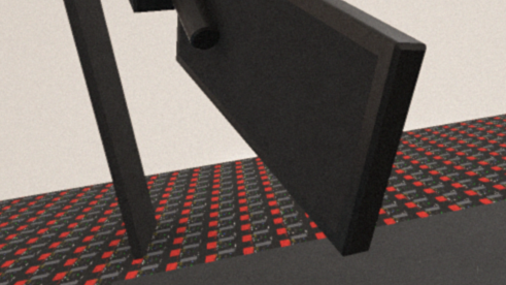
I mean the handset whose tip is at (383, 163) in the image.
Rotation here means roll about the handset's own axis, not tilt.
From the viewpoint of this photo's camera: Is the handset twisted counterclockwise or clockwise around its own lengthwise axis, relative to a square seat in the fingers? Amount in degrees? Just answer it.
Clockwise, 9°

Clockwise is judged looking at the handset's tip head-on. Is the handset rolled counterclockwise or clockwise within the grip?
Clockwise

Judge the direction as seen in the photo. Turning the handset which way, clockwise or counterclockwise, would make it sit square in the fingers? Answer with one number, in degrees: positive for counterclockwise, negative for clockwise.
9

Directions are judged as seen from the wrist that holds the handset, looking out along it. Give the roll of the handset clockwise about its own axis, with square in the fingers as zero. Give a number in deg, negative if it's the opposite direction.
-9
